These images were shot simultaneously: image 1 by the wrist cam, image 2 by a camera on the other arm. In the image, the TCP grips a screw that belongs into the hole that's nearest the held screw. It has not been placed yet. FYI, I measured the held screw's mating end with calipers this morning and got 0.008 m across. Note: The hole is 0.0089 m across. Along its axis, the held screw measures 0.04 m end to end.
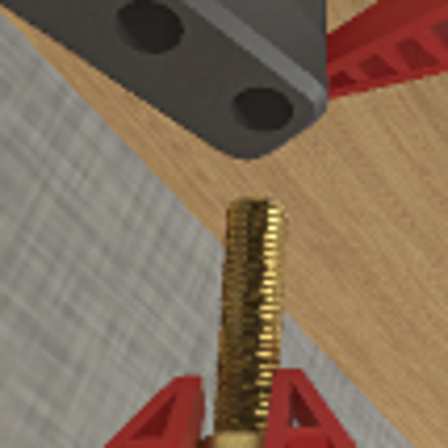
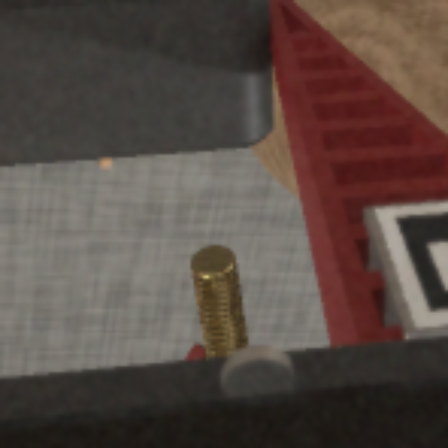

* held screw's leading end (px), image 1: (256, 211)
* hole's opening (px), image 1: (262, 110)
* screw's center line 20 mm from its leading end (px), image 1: (249, 348)
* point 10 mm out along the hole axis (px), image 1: (261, 162)
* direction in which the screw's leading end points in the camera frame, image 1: [-0.01, -0.92, 0.40]
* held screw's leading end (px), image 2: (213, 259)
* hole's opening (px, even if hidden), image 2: (221, 133)
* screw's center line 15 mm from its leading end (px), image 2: (223, 326)
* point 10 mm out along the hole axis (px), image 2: (224, 187)
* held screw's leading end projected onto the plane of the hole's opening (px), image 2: (205, 140)
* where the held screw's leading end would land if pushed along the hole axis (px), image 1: (259, 91)
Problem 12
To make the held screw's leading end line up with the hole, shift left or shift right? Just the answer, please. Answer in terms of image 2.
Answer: right
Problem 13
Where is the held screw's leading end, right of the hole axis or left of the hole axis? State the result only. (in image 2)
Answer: left
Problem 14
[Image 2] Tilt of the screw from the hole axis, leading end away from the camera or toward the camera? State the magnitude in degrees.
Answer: 7 degrees toward
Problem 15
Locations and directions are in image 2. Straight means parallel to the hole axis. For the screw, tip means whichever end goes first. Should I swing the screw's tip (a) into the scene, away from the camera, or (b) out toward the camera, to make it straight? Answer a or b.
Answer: a
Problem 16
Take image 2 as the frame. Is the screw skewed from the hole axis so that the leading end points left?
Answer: yes
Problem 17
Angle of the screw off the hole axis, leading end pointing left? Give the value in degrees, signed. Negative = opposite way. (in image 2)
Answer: 4
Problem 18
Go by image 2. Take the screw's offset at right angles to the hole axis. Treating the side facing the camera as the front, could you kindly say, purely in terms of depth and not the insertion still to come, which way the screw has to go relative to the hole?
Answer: Toward the back
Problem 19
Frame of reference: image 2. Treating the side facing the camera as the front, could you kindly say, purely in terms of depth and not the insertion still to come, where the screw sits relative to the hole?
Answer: In front of it
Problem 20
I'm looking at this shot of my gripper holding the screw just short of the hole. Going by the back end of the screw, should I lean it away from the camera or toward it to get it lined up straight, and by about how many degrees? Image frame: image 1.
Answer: Toward the camera, 8°
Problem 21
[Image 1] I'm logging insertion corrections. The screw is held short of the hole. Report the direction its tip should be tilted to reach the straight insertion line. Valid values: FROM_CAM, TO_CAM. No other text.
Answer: FROM_CAM
